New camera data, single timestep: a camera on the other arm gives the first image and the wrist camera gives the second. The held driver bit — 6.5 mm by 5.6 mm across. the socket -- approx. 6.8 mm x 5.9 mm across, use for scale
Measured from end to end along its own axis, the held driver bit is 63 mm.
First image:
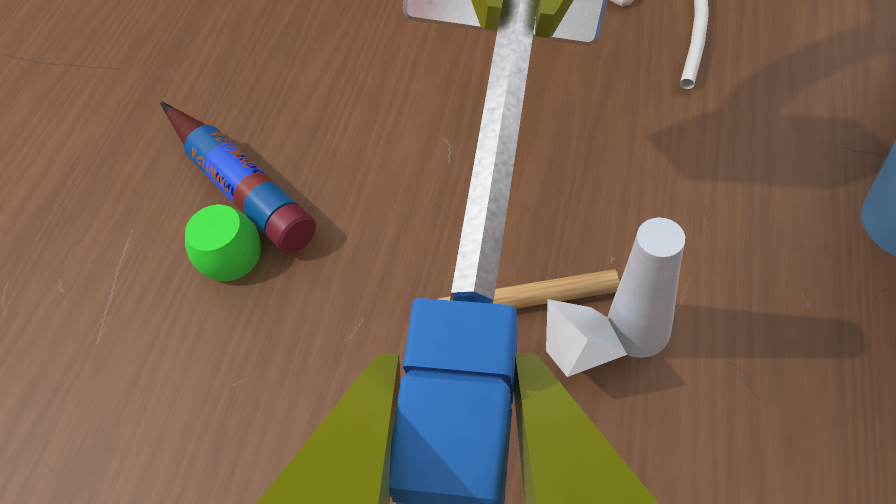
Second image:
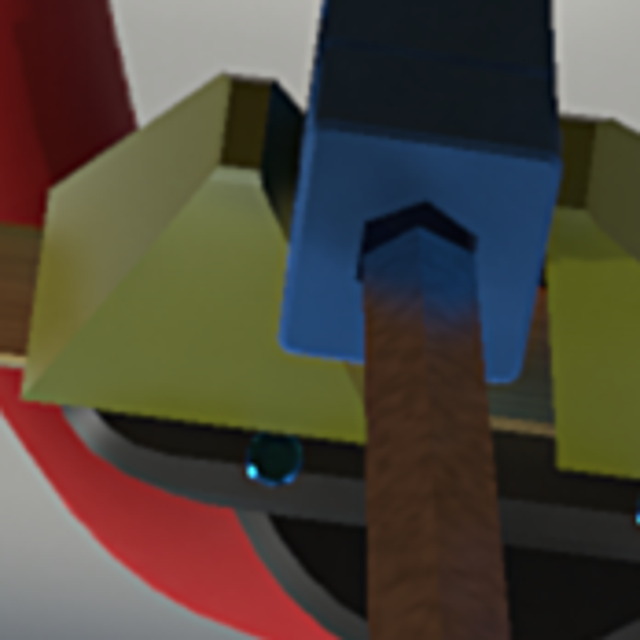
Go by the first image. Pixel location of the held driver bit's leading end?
(470, 303)
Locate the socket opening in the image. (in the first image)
(468, 320)
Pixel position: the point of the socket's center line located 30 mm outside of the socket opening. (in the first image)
(490, 129)
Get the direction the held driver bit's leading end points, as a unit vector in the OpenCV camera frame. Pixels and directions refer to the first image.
[-0.16, 0.88, -0.45]
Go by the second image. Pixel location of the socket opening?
(417, 258)
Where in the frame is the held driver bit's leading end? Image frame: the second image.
(418, 280)
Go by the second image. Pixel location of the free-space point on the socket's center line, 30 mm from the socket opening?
(403, 608)
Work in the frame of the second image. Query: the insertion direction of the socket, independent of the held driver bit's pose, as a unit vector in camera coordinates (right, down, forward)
[0.02, -0.56, 0.83]
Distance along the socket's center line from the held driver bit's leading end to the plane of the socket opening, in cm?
0.24 cm
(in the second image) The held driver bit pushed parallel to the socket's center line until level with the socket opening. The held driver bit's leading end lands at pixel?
(419, 257)
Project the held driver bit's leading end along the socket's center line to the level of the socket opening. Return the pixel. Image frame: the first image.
(468, 320)
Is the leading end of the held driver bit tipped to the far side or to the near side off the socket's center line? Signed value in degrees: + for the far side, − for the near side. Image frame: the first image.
-1
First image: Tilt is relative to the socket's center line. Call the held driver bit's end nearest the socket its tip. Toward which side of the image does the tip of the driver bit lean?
Left
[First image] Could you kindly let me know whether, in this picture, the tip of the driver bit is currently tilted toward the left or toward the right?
The tip is tilted toward the left.
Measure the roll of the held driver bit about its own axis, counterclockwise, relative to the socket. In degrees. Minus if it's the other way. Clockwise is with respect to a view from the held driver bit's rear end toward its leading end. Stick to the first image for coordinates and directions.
9
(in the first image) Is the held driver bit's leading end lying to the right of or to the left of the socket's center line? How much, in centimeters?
right, 0.01 cm
